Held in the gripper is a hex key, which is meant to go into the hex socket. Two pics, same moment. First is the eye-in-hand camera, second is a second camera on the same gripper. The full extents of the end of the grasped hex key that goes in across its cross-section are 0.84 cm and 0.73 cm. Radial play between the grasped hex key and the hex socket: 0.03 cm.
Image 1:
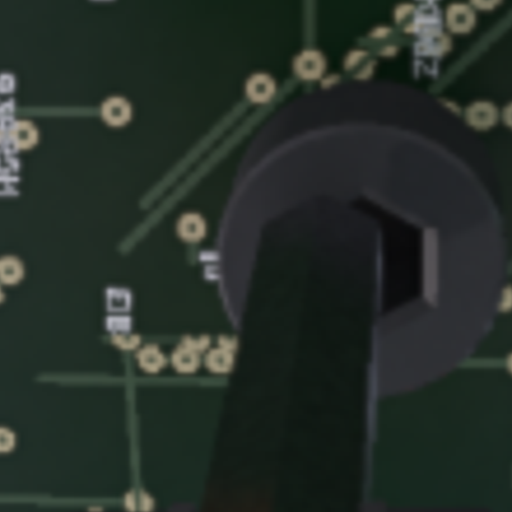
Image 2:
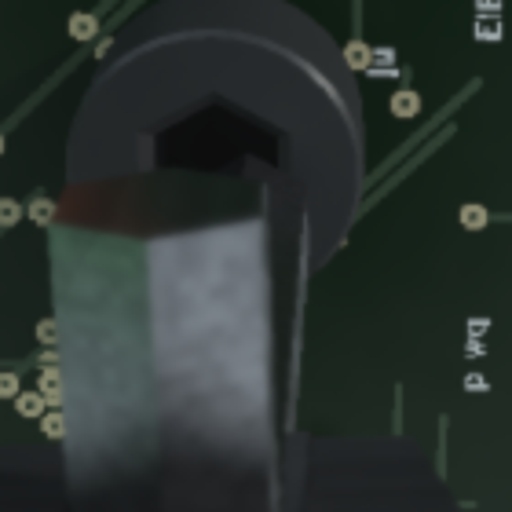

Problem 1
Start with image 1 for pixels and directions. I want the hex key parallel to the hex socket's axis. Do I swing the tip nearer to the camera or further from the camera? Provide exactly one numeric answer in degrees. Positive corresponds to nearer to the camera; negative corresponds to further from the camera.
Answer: -2
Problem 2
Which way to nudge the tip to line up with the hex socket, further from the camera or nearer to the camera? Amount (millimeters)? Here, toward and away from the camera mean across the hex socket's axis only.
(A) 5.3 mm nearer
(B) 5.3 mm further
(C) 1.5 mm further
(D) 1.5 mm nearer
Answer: C
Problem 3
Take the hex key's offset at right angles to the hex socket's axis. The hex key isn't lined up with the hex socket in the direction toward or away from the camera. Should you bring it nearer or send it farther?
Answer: Farther
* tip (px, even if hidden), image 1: x=323, y=251
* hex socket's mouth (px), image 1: x=361, y=267
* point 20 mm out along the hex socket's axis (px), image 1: x=348, y=399
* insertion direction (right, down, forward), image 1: [-0.07, -0.36, 0.93]
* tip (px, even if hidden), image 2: x=250, y=214
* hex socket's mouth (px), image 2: x=214, y=174
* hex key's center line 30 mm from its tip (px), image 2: x=213, y=420
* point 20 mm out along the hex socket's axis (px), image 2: x=187, y=303
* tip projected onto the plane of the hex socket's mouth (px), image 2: x=251, y=202
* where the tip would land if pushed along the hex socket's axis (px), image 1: x=325, y=239
